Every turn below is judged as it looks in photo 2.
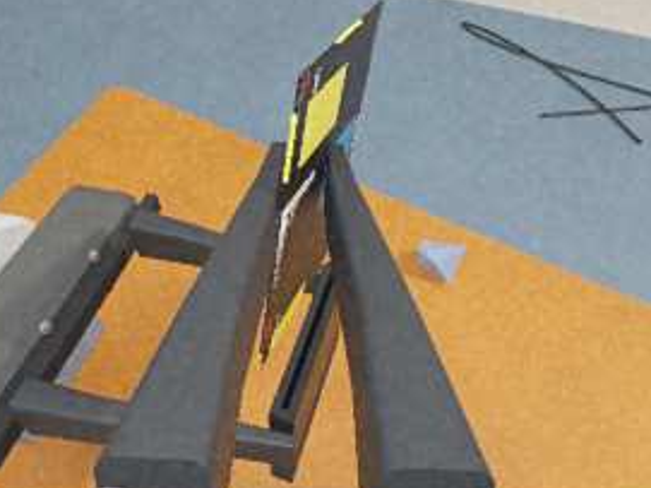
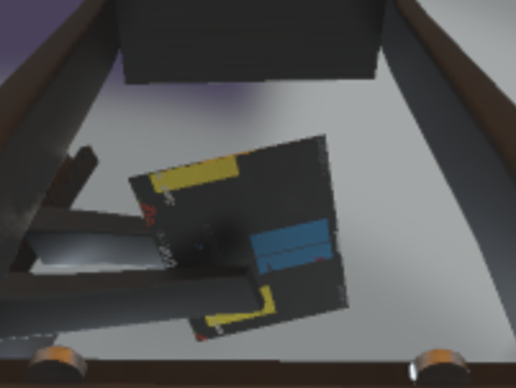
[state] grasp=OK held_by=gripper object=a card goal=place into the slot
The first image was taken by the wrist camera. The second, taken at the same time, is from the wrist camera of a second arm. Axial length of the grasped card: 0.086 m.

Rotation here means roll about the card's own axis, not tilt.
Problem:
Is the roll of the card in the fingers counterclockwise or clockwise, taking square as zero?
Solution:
Counterclockwise
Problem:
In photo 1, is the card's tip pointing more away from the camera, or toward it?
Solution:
Away
